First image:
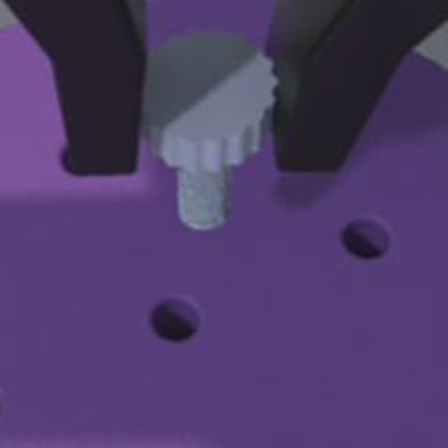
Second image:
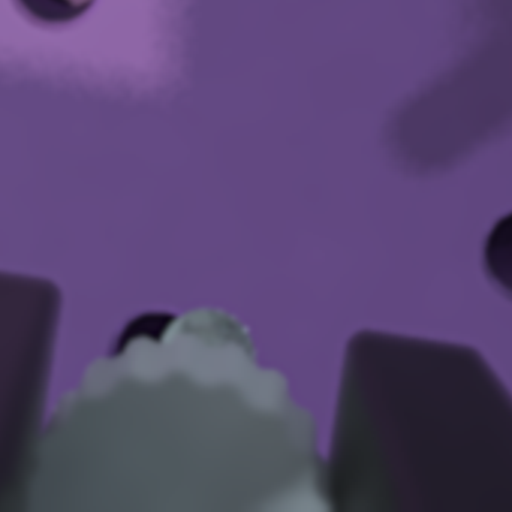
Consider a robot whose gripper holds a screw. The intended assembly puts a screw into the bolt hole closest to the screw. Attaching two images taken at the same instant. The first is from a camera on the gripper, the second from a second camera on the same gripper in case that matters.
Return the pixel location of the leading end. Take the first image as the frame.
[203, 209]
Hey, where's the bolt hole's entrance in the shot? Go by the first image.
[175, 317]
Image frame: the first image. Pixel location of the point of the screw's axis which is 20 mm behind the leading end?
[204, 104]
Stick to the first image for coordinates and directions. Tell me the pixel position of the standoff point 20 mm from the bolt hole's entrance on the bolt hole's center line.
[187, 235]
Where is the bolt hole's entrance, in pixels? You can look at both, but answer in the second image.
[157, 356]
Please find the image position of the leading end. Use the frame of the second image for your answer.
[208, 355]
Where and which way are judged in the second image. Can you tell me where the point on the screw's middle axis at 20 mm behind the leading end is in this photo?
[179, 499]
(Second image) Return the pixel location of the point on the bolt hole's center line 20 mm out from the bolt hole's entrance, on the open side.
[149, 478]
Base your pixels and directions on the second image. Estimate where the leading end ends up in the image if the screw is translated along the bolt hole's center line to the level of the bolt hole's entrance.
[205, 277]
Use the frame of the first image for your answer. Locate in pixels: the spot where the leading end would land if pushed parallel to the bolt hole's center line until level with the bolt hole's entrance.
[193, 276]
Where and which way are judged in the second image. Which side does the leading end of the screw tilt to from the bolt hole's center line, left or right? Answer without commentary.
right
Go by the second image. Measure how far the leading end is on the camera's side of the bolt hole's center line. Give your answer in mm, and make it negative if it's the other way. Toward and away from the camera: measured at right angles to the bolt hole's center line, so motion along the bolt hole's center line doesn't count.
6
